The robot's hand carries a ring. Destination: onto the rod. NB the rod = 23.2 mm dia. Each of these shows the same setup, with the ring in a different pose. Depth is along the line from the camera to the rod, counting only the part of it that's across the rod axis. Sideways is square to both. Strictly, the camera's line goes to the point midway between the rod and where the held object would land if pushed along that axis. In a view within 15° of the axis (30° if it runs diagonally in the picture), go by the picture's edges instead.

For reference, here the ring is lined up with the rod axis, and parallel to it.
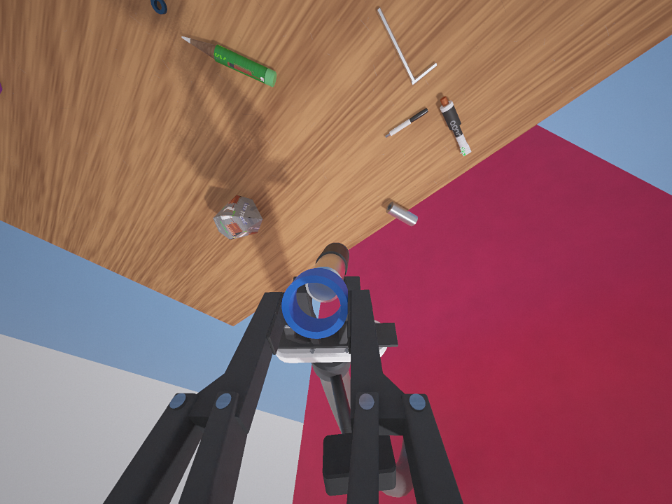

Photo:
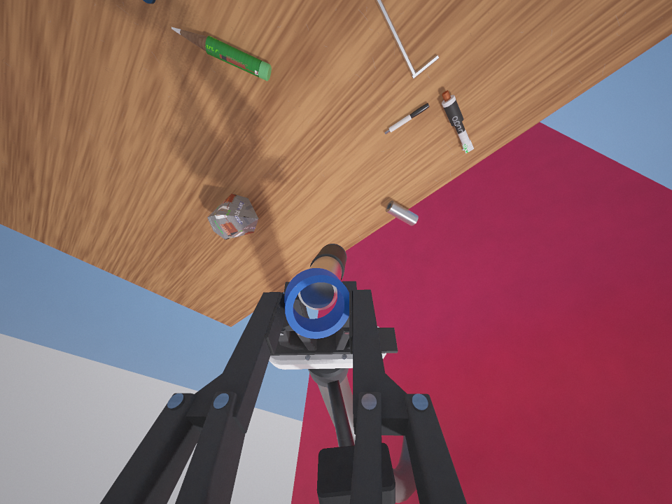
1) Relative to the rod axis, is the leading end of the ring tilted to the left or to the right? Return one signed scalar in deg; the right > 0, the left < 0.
-16

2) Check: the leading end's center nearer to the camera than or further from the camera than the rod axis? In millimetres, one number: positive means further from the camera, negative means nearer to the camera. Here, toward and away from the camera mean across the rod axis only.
0.0

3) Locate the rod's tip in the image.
[317, 292]

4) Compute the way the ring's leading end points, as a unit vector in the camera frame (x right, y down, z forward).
[-0.25, -0.16, 0.96]

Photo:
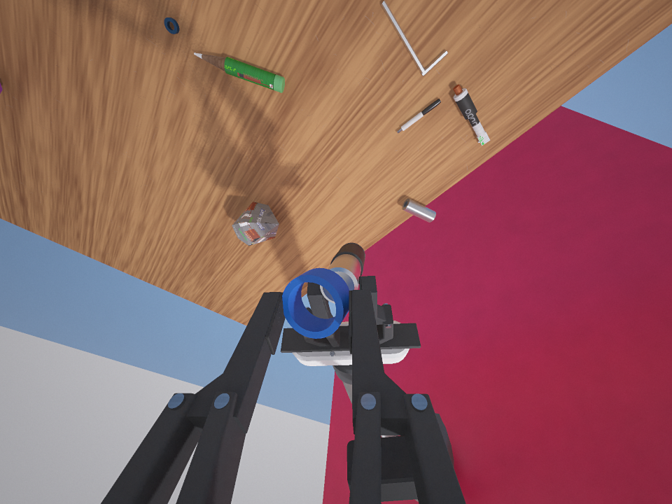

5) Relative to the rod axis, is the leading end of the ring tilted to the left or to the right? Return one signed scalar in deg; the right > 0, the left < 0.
9

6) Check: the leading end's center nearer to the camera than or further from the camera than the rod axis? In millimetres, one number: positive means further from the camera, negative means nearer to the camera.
3.1

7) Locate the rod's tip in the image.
[338, 287]

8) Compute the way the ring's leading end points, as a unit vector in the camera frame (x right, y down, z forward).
[0.29, -0.16, 0.94]

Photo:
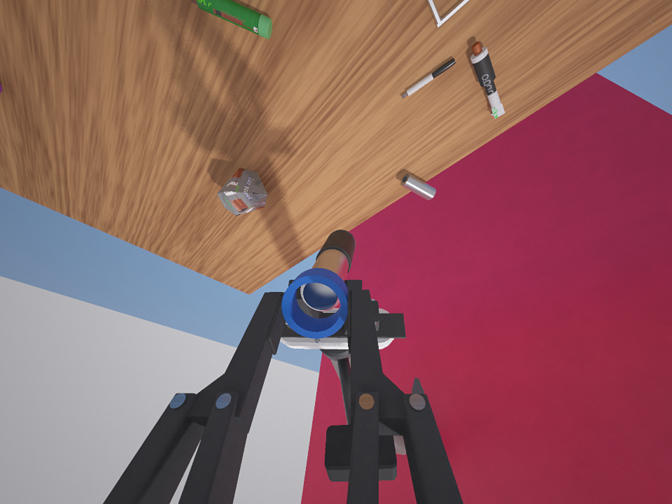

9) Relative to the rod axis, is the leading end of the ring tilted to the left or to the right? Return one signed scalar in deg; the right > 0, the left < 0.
0

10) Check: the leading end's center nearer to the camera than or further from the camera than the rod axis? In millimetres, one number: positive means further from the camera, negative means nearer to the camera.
-0.3

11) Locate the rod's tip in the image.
[320, 294]

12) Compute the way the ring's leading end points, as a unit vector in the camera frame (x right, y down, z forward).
[0.06, -0.17, 0.98]

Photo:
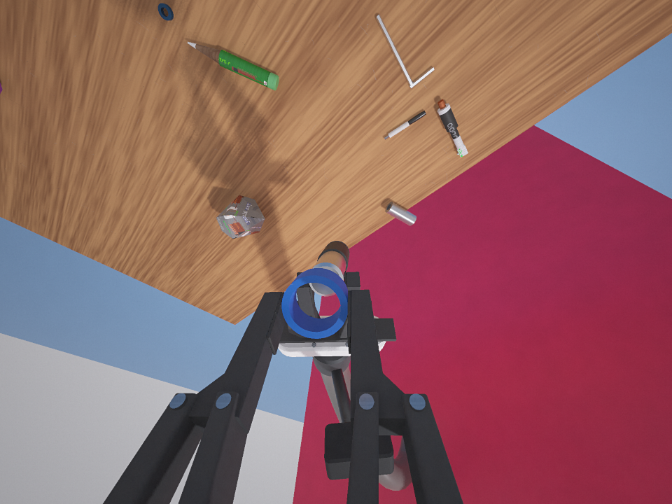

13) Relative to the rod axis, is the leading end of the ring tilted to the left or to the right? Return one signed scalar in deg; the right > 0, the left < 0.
0

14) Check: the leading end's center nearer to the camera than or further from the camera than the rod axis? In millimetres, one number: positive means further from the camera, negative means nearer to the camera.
0.3

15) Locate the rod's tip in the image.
[325, 280]

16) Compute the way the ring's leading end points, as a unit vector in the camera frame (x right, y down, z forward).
[0.06, -0.17, 0.98]

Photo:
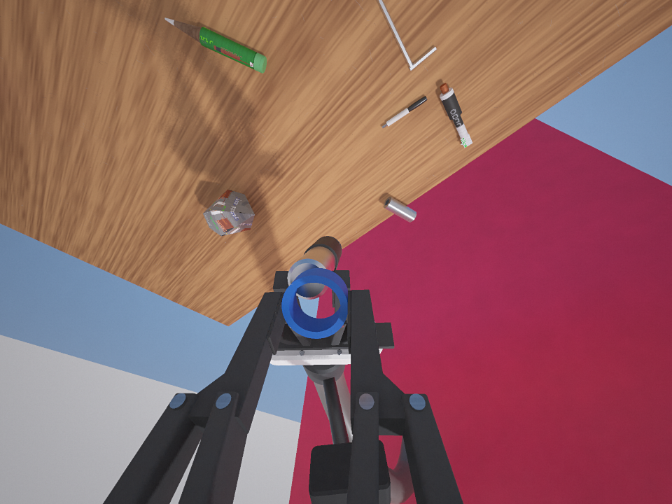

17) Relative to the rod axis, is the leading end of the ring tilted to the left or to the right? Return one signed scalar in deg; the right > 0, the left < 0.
0

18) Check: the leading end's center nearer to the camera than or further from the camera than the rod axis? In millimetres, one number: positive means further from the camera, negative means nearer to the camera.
4.3

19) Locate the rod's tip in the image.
[307, 280]

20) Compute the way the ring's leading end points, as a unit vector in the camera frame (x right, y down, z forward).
[0.06, -0.17, 0.98]

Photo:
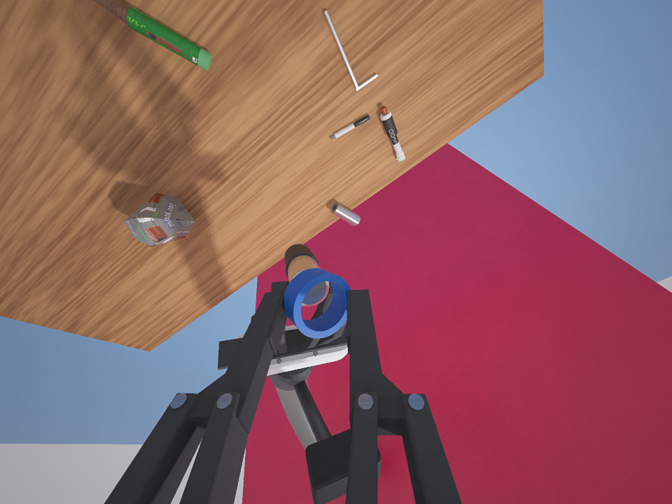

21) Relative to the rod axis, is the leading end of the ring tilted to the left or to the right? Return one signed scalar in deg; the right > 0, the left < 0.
-17

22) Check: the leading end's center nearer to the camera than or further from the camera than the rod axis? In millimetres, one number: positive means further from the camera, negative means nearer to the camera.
0.4

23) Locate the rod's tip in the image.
[310, 288]

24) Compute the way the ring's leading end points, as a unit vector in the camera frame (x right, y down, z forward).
[-0.52, -0.14, 0.84]

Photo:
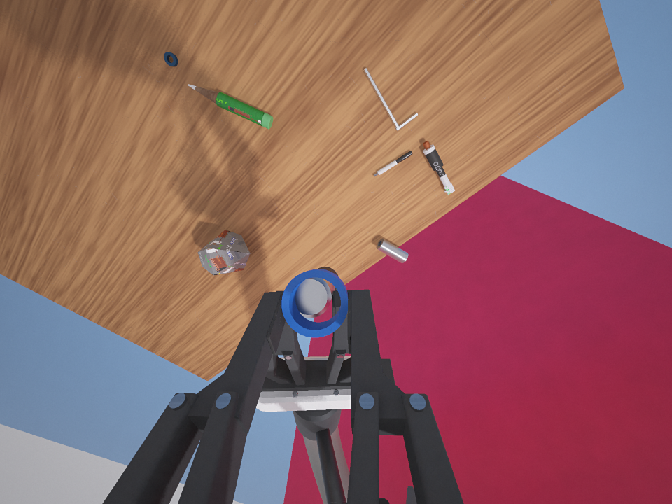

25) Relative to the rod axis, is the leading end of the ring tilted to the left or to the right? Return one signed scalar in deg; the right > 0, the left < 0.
0

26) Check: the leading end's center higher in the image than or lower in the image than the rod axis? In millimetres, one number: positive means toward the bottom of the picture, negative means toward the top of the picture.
0.9

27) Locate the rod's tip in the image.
[309, 297]

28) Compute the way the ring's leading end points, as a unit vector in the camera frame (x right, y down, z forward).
[0.02, 0.04, 1.00]
